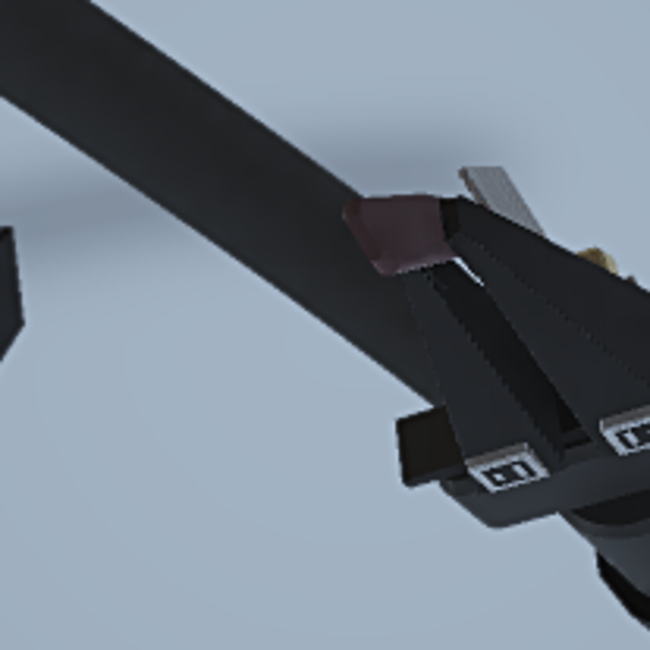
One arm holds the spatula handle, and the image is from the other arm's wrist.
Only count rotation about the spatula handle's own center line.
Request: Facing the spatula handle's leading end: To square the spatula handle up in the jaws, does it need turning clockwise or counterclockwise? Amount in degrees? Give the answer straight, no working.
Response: Clockwise, 13.5 degrees
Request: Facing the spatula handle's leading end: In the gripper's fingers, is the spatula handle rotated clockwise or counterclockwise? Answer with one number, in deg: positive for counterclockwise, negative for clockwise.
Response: +13.5
